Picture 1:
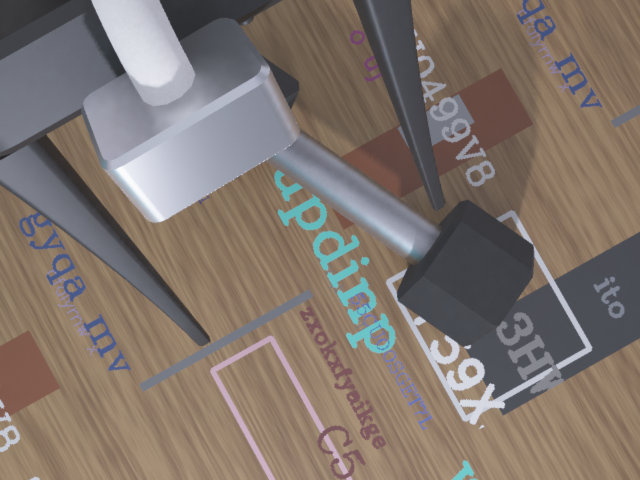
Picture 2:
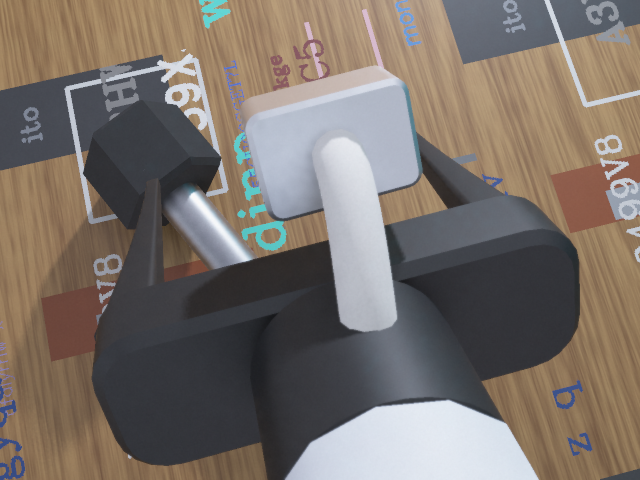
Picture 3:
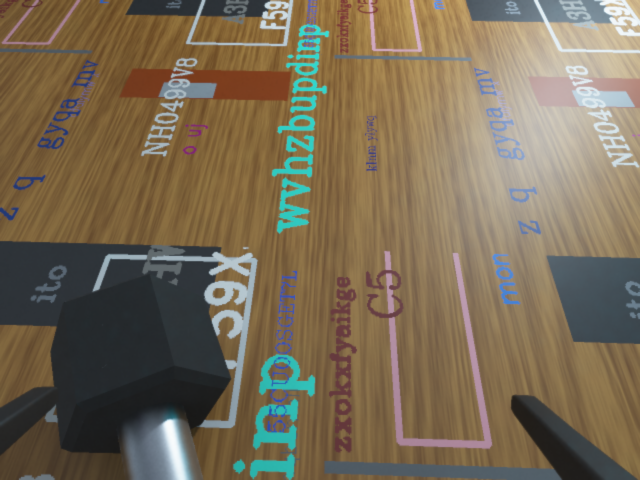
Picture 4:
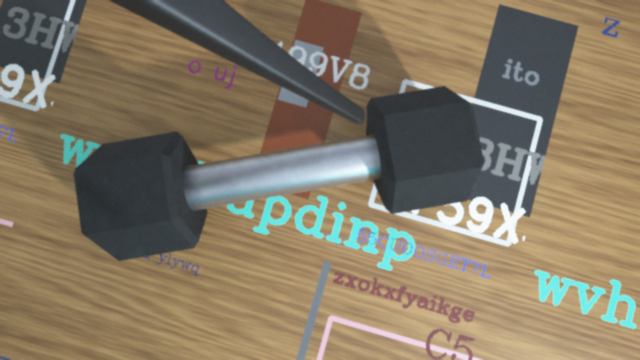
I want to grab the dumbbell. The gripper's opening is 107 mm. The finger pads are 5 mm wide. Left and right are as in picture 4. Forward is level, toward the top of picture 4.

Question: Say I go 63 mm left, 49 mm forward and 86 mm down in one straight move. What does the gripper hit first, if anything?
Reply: The dumbbell
